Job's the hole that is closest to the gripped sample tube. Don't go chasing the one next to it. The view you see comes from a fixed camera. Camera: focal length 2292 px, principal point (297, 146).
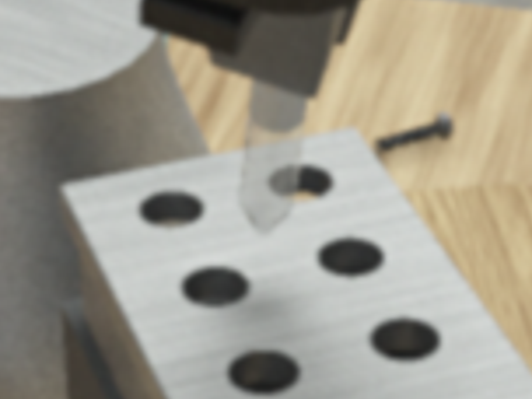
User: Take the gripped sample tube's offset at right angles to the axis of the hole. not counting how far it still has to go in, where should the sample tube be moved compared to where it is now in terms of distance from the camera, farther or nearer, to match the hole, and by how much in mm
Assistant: nearer, 3 mm
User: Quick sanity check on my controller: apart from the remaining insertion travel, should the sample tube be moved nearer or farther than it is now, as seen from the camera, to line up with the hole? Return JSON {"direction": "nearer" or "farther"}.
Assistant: {"direction": "nearer"}
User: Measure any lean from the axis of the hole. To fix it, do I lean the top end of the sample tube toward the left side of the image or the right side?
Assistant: Left side
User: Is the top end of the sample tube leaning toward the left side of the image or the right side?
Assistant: Right side
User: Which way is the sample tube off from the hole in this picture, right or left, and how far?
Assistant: Right, 8 mm
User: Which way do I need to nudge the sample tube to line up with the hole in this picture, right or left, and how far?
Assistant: Left, 8 mm
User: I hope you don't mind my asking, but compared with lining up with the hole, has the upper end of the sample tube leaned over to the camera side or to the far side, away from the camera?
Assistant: Camera side
